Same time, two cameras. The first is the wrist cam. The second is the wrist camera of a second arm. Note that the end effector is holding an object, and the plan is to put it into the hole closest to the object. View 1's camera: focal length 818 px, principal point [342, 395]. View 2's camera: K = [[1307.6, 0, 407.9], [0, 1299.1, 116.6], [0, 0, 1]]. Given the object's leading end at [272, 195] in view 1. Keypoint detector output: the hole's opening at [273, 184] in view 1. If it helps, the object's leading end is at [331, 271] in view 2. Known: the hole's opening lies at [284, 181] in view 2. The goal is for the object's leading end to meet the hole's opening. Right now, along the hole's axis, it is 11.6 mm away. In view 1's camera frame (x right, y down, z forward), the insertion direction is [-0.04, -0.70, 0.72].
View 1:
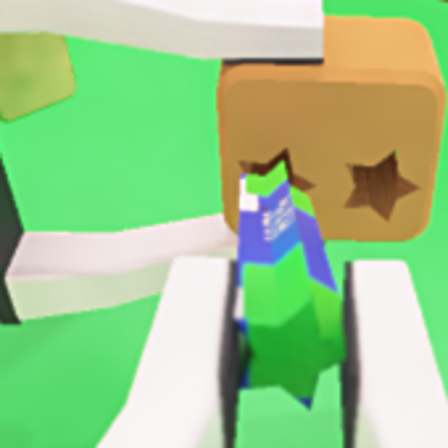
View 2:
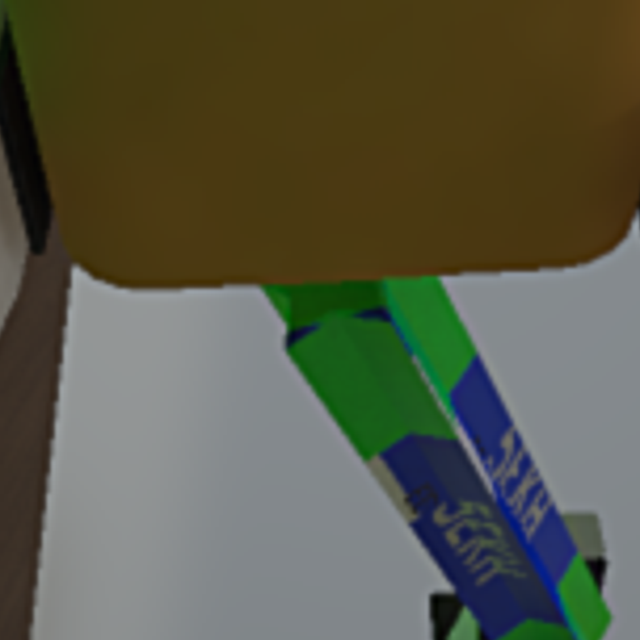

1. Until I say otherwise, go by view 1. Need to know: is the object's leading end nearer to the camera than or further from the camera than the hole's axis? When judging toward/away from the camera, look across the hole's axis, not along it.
nearer
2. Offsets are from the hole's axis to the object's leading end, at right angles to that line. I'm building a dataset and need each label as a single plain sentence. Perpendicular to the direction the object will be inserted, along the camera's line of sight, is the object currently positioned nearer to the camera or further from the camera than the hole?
It is positioned nearer to the camera.
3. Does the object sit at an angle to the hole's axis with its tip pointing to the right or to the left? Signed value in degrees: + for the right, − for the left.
-2
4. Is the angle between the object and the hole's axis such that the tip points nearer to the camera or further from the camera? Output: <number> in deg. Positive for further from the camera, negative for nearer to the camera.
+19
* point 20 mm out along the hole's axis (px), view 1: [271, 229]
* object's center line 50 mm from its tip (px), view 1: [278, 254]
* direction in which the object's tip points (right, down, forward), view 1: [-0.10, -0.42, 0.90]
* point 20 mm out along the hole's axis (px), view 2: [293, 329]
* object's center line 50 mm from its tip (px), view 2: [477, 509]
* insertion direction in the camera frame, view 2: [0.02, -0.73, -0.68]
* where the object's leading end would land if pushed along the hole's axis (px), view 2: [329, 180]
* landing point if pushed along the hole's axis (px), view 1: [273, 170]
